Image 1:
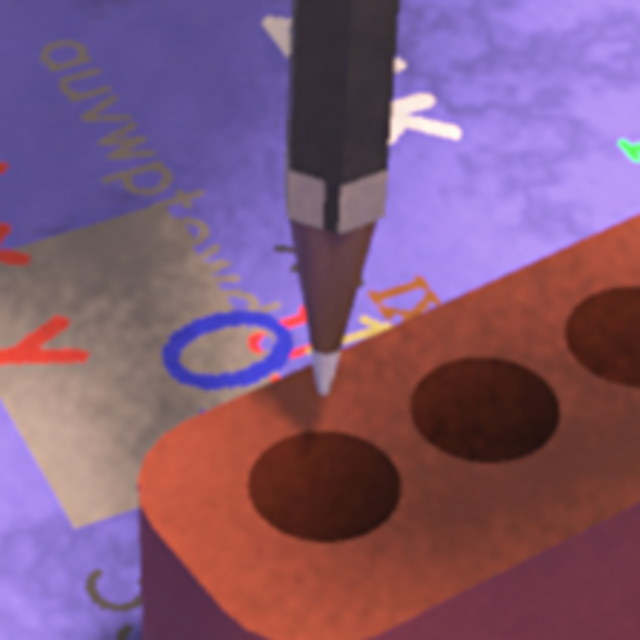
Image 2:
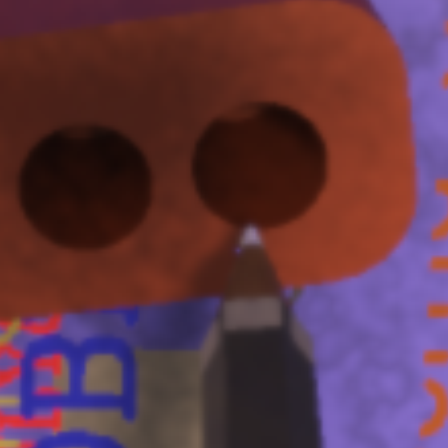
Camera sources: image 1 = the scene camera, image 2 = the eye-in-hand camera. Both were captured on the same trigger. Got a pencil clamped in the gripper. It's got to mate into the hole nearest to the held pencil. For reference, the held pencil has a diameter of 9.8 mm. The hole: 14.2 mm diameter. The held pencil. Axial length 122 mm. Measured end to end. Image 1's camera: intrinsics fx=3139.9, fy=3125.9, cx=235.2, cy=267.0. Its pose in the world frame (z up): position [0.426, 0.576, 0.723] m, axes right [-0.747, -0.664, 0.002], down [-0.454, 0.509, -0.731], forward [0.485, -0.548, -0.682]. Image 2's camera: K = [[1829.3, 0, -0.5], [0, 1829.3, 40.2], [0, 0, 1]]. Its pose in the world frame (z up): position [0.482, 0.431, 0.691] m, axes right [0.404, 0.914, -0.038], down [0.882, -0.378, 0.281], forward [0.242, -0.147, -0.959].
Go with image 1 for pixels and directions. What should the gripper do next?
Tilt the pencil's tail end 6.1° toward the viewer, pivoting on its leading end. Shift the pencil 4.2 mm toward the viewer. Then guide it straight in.
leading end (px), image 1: (323, 390)
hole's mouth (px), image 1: (324, 485)
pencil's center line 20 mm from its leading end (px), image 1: (333, 212)
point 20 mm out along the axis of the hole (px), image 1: (329, 329)
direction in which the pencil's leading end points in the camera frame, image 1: [-0.03, 0.80, 0.60]
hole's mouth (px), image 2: (260, 166)
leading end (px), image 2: (251, 231)
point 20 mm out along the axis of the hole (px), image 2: (281, 240)
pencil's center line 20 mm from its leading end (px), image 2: (256, 333)
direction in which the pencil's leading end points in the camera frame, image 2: [0.10, -0.36, 0.93]
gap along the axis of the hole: 8.2 mm
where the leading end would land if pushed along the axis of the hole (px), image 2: (243, 201)
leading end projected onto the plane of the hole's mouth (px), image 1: (321, 452)
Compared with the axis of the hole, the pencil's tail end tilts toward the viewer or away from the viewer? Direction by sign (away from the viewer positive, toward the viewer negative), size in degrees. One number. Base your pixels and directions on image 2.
+3.7
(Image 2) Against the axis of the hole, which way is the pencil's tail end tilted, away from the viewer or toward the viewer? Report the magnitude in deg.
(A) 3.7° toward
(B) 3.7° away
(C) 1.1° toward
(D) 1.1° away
B
